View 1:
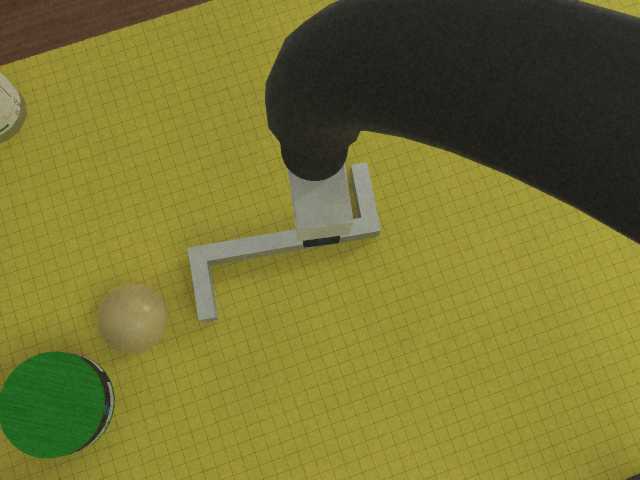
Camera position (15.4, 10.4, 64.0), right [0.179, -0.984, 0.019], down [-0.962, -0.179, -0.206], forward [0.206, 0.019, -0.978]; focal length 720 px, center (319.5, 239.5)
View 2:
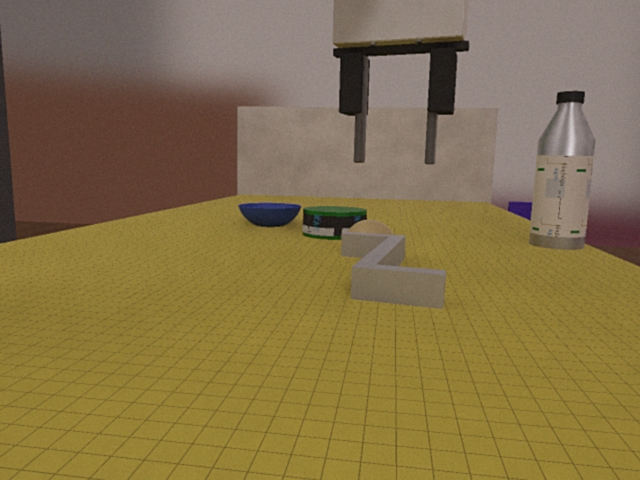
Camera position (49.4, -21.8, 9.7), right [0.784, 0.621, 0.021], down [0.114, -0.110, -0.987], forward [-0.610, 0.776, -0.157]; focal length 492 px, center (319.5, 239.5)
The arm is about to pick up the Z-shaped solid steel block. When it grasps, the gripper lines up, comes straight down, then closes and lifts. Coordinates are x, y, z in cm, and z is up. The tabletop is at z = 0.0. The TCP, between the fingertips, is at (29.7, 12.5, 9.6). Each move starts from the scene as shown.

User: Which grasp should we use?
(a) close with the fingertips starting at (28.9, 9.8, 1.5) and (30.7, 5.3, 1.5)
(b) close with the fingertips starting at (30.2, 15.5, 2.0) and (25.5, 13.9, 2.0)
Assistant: (b)
